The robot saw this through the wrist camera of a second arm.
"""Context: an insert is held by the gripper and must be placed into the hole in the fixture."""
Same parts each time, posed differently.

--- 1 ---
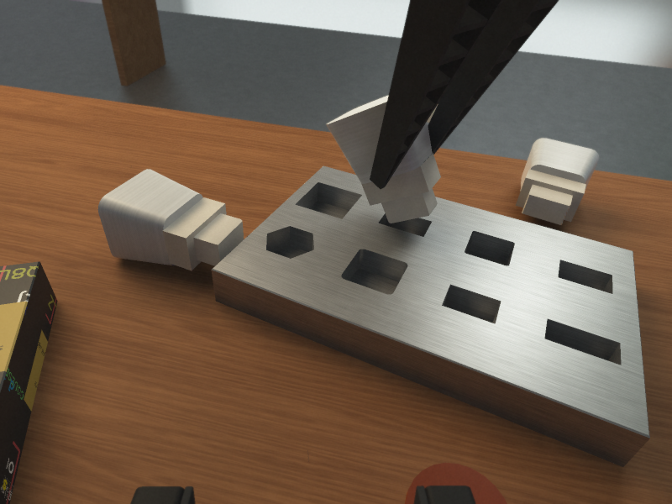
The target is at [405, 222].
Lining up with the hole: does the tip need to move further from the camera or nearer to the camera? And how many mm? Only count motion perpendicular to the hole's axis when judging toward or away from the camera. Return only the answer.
2.6 mm further

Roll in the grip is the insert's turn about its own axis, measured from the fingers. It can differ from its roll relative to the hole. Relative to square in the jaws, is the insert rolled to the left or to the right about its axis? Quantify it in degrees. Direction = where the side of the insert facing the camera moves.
16° right

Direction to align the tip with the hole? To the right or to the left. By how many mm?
3.9 mm left
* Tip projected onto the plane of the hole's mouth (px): [411, 225]

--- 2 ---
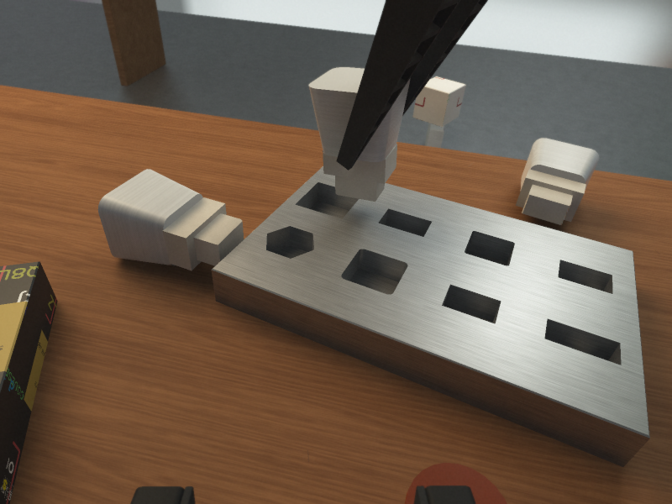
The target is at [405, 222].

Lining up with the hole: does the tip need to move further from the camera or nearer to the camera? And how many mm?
9.2 mm nearer

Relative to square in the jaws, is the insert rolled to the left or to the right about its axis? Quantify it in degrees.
7° right

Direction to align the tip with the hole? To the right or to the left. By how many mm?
30.0 mm right
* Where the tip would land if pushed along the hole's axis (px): [358, 207]

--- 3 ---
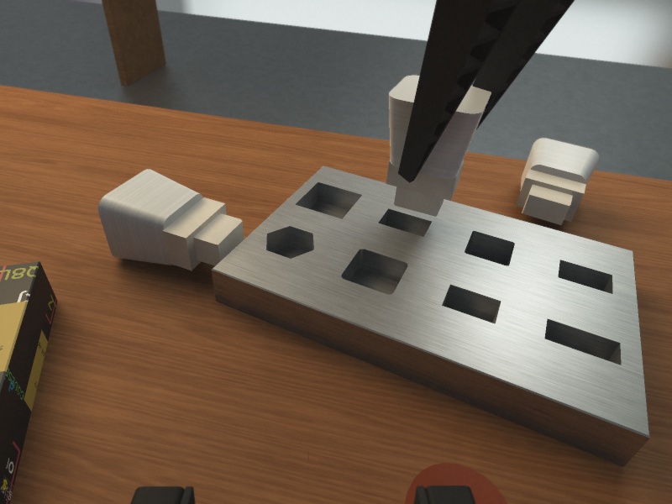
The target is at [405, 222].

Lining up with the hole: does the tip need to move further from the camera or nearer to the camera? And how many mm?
5.0 mm nearer

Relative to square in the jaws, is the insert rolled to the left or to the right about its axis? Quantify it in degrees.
20° right

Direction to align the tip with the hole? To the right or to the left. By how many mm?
5.6 mm left
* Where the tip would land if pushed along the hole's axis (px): [415, 219]

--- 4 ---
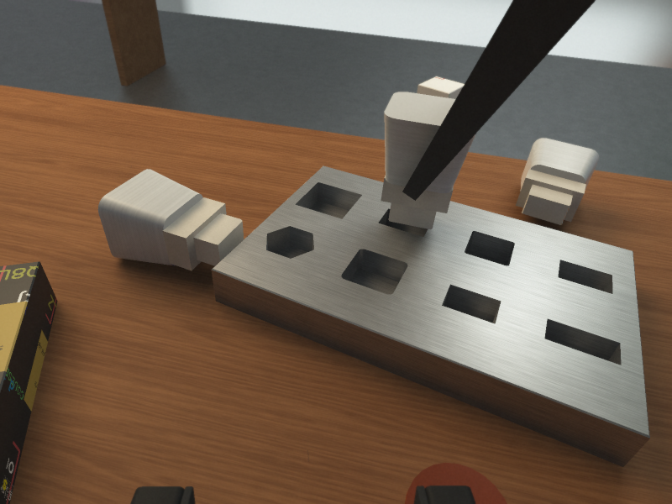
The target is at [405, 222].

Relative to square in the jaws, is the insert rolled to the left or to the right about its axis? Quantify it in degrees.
10° right

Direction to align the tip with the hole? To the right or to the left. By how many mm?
3.3 mm left
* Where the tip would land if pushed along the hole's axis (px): [410, 222]
